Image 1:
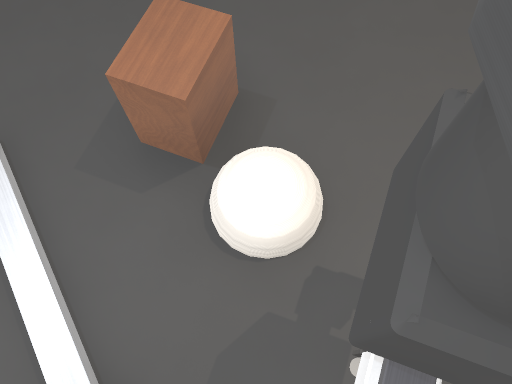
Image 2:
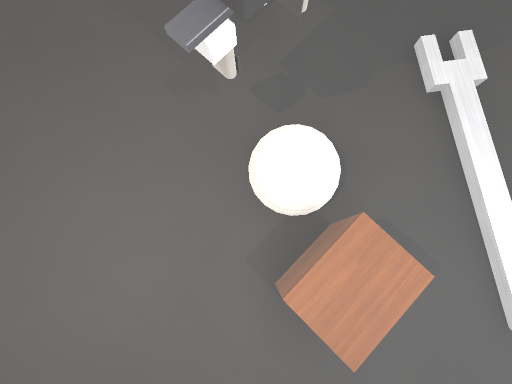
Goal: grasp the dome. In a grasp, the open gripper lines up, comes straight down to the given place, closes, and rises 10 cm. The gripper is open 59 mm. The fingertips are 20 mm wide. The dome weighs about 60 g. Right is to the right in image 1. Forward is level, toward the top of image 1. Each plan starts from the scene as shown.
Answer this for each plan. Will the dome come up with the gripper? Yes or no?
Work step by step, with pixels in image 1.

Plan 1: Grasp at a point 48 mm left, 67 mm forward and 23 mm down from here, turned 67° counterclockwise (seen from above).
Open fingertips: (247, 156) and (320, 219)
Their height above the table: 24 mm
Way in: a finger hits the dome at (235, 164).
Answer: No

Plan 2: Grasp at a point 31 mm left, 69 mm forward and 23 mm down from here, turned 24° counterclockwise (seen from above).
Open fingertips: (306, 141) and (317, 232)
Their height above the table: 24 mm
Way in: clear.
The fingers overlap it by 8 mm from their tips.
They meet a corner or a slope.
That's too steep for friction to hold.
Answer: No
